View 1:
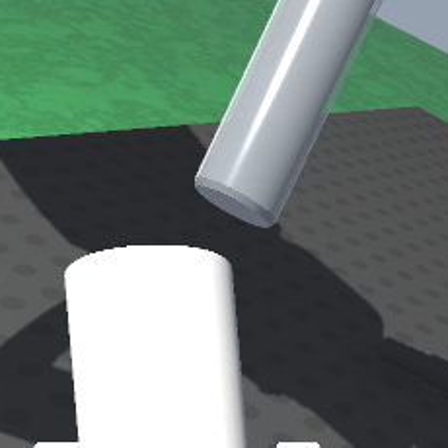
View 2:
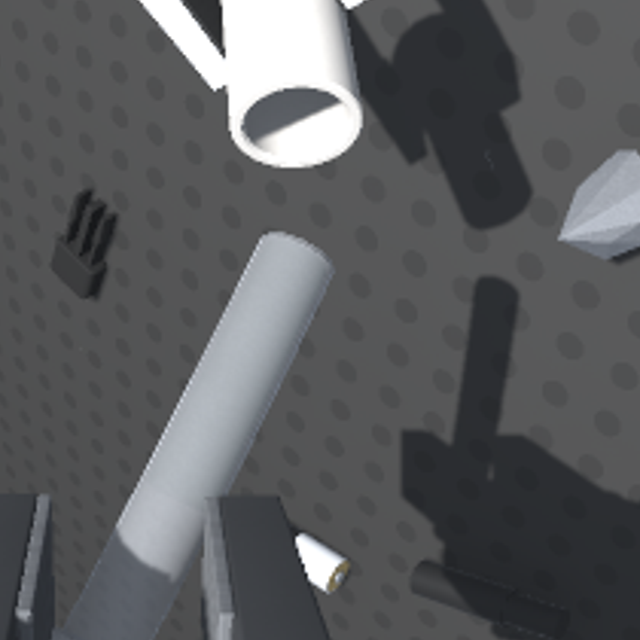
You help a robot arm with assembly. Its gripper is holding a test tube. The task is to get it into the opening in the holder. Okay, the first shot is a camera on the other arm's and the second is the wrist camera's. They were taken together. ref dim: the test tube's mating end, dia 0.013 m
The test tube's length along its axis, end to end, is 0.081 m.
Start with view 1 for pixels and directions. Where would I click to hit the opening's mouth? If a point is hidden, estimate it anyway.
(149, 270)
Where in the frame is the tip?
(232, 207)
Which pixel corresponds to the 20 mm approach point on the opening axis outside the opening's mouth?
(136, 115)
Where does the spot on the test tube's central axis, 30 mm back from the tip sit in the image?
(326, 10)
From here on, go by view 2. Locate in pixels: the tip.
(299, 251)
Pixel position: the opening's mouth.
(297, 126)
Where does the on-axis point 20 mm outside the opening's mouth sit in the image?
(308, 227)
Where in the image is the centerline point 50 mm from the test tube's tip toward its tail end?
(162, 529)
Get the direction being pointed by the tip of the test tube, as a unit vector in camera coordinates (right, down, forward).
[0.45, -0.87, 0.18]
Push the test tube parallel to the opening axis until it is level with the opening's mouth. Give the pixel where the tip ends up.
(293, 193)
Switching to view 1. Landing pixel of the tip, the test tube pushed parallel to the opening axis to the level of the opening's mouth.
(239, 289)
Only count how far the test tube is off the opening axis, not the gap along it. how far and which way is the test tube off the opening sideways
12.0 mm right
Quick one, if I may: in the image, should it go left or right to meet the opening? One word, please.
left
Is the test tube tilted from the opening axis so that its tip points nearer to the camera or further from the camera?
Further
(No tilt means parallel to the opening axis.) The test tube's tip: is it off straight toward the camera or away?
Away, by 10°.
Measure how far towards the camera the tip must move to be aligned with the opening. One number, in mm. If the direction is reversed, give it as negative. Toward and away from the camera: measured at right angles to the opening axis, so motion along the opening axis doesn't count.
12.0
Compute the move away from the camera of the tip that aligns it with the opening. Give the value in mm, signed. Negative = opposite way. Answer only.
-12.0
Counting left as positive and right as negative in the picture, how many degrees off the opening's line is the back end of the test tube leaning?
-31°
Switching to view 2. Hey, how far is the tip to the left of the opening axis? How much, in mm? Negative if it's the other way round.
1.7
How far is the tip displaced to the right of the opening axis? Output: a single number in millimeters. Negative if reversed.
-1.7
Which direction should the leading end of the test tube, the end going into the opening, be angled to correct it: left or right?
left
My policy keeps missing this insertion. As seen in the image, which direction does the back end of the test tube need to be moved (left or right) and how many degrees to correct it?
Right, 29 degrees
